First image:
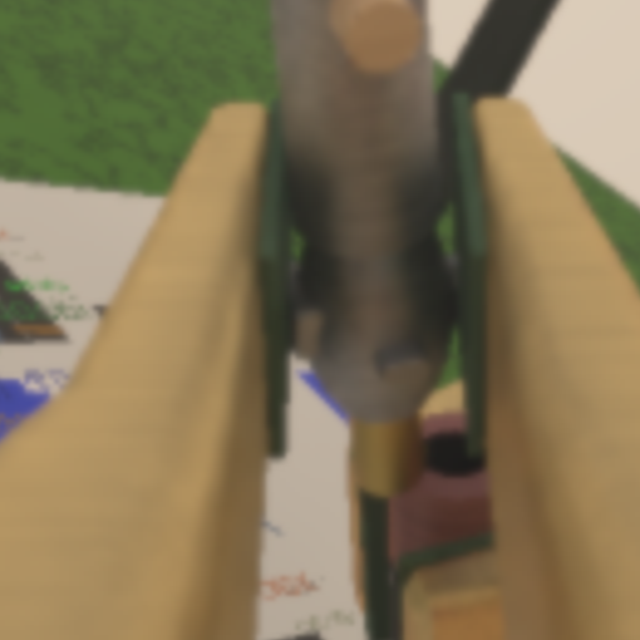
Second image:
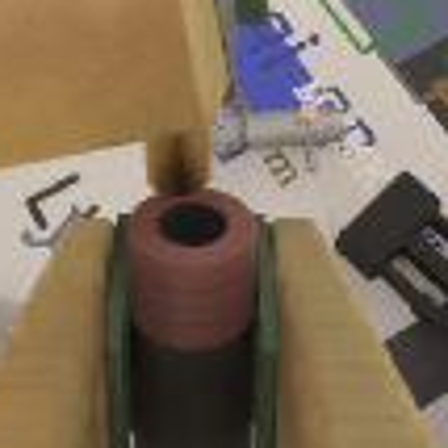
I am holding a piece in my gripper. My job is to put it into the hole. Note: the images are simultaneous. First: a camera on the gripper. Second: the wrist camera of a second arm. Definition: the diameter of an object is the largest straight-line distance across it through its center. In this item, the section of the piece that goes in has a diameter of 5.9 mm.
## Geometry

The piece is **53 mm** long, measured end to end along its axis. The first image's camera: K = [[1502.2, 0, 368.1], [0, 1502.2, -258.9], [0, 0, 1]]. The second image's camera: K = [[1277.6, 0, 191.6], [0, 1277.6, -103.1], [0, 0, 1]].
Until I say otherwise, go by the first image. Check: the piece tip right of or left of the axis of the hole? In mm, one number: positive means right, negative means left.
-5

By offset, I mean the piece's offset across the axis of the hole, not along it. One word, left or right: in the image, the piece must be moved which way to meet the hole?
right

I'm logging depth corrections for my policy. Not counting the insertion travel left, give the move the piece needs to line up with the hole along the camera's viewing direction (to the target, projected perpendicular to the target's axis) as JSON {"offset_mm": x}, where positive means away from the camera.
{"offset_mm": 3}

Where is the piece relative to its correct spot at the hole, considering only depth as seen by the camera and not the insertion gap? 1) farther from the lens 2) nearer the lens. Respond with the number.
2

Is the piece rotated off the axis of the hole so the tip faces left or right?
right

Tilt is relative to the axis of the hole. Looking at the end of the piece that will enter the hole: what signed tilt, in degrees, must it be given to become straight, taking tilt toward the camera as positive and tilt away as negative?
6°

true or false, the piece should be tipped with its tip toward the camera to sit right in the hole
true
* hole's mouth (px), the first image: (455, 453)
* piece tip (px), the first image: (389, 470)
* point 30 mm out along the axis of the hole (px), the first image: (452, 102)
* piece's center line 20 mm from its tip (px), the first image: (370, 249)
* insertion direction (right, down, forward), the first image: [0.02, 0.98, 0.17]
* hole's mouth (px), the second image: (192, 224)
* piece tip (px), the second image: (179, 180)
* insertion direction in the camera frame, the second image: [0.00, 0.93, 0.37]
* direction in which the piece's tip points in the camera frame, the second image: [0.08, 0.95, 0.29]
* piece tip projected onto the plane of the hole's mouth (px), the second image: (179, 184)
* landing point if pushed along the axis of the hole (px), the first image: (389, 475)

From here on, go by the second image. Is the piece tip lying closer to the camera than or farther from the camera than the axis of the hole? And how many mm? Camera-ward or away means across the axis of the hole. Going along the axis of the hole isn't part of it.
6 mm farther

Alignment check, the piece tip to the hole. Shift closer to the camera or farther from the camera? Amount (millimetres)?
6 mm closer
